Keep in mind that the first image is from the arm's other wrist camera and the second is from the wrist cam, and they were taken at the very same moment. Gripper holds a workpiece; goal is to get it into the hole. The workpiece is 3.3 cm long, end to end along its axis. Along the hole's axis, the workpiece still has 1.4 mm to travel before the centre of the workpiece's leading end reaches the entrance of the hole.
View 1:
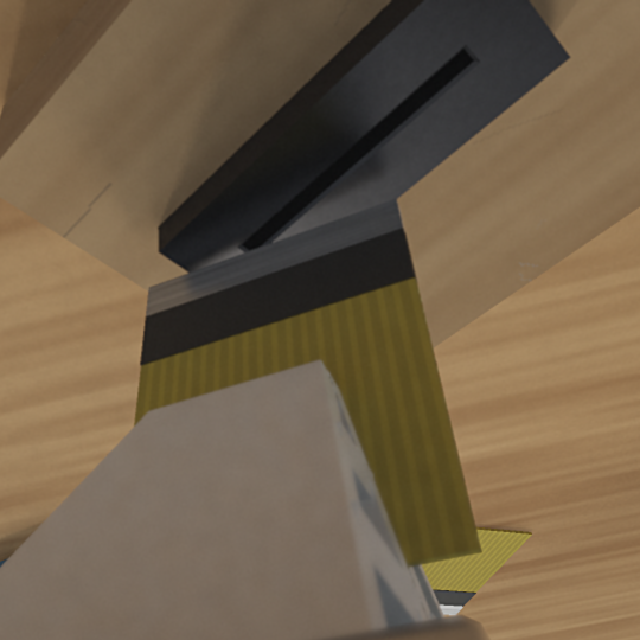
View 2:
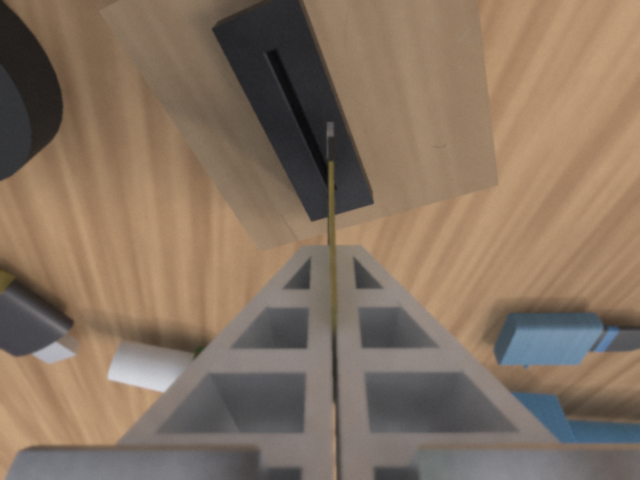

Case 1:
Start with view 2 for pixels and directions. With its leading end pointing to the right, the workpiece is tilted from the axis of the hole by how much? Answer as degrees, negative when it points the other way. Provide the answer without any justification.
-1.4
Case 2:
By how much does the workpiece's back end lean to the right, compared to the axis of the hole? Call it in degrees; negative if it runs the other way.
1.4
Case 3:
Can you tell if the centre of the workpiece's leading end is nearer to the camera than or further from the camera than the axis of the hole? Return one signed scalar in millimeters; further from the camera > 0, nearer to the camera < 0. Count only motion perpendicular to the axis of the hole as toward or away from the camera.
9.5
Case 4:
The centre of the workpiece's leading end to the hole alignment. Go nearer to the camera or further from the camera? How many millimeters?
9.5 mm nearer
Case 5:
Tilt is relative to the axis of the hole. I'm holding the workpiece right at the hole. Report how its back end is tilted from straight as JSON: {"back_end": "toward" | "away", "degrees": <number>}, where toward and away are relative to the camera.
{"back_end": "away", "degrees": 5.7}
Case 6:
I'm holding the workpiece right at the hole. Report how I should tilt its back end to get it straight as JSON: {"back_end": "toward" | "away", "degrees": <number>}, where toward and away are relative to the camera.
{"back_end": "toward", "degrees": 5.7}
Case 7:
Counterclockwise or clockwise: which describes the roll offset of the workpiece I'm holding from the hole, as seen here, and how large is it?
Clockwise, 20.5°.
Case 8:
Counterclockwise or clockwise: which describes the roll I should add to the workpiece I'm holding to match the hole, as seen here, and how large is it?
Counterclockwise, 20.5°.
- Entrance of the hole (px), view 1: (349, 162)
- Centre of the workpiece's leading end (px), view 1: (267, 248)
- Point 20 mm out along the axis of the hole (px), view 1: (405, 314)
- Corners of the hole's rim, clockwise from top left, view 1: (241, 247), (465, 49), (475, 62), (253, 255)
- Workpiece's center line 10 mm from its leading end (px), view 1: (271, 326)
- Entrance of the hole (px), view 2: (304, 129)
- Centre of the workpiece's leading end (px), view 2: (330, 185)
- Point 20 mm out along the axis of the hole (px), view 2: (296, 202)
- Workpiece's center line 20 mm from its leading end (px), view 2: (331, 276)
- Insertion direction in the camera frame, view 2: [0.02, -0.66, 0.75]
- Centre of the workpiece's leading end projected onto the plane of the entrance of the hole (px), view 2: (330, 180)
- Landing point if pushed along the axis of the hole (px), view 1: (266, 239)
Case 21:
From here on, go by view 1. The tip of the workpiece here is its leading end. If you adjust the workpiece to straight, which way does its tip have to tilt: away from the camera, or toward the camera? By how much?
Away from the camera, 1.9 degrees
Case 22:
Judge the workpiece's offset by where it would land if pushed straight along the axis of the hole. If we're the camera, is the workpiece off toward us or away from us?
away from us
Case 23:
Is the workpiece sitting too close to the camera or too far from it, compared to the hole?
Too far
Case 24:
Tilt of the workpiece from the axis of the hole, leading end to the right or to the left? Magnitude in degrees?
5.6 degrees right
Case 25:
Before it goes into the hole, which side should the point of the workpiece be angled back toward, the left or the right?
It should be angled back toward the left.
